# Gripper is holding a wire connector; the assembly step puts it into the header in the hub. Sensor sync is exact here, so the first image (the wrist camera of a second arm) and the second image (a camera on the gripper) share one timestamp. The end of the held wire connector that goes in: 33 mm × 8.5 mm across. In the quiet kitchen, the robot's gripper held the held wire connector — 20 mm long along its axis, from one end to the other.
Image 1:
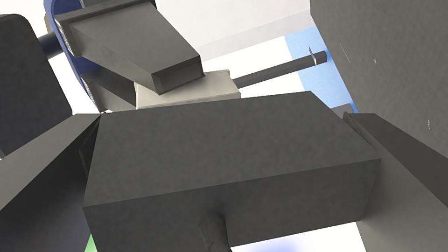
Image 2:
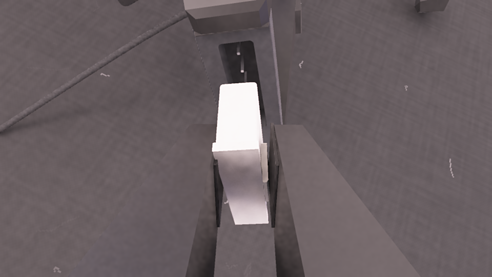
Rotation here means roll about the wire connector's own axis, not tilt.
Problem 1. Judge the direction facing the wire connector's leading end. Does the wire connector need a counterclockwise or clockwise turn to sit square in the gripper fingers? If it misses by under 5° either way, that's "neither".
Counterclockwise
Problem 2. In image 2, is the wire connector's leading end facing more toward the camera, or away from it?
Away
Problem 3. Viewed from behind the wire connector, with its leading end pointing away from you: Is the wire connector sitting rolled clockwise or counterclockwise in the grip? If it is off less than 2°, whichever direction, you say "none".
Counterclockwise
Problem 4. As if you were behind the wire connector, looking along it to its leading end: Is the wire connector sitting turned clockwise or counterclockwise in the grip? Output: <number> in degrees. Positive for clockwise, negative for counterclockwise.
-6
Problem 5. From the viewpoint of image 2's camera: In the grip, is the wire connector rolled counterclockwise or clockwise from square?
Counterclockwise
